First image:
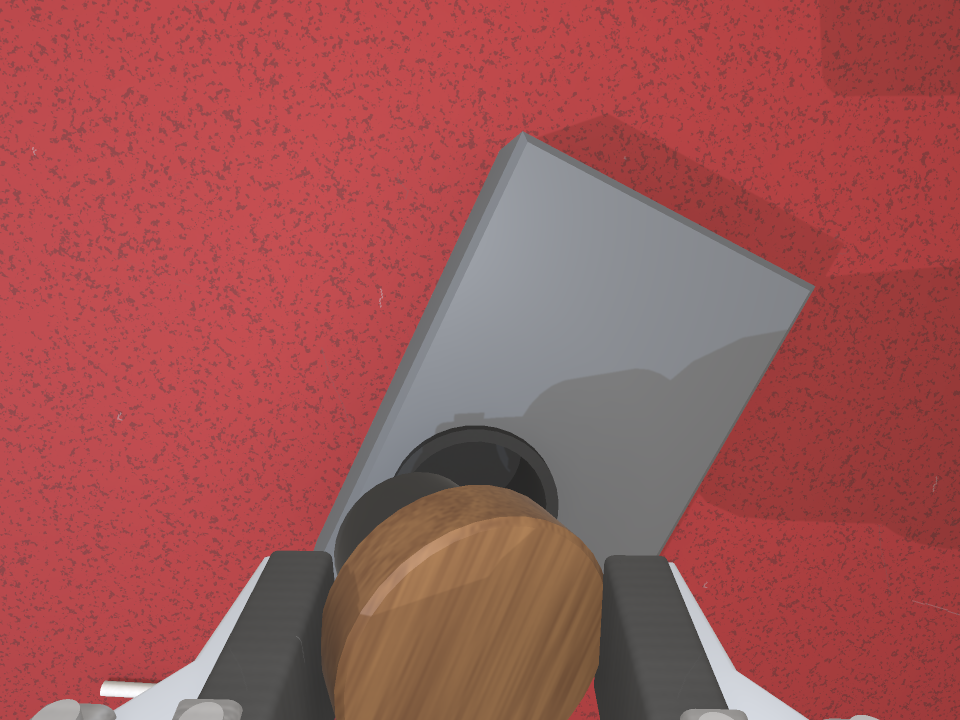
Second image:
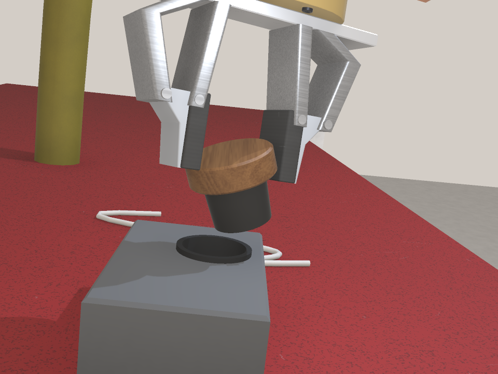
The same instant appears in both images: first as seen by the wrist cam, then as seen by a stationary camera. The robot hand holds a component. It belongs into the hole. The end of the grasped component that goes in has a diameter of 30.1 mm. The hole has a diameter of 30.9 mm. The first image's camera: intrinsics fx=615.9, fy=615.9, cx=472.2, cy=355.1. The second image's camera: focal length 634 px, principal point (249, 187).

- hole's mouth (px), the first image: (473, 510)
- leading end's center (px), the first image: (408, 542)
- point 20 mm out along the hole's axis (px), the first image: (483, 563)
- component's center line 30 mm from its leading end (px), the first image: (474, 641)
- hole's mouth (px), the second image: (214, 246)
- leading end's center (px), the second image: (242, 220)
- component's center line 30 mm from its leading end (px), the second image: (230, 161)
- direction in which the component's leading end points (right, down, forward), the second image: [0.19, 0.92, 0.34]
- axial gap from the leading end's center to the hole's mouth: 12.8 mm
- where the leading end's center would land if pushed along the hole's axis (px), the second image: (239, 245)
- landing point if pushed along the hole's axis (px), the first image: (410, 510)
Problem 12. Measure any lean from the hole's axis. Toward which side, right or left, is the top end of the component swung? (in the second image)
left
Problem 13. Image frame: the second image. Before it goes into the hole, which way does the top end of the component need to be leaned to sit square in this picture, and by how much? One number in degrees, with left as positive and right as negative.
-18°
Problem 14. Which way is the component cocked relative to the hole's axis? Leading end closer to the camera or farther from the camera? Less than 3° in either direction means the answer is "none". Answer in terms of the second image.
farther
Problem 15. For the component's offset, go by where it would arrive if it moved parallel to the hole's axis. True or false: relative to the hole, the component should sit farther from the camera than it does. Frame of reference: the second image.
False
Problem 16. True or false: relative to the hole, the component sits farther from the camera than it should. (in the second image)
True
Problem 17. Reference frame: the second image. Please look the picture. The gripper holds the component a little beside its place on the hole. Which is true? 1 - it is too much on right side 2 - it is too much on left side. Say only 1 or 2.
1
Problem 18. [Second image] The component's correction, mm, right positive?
-12.2 mm
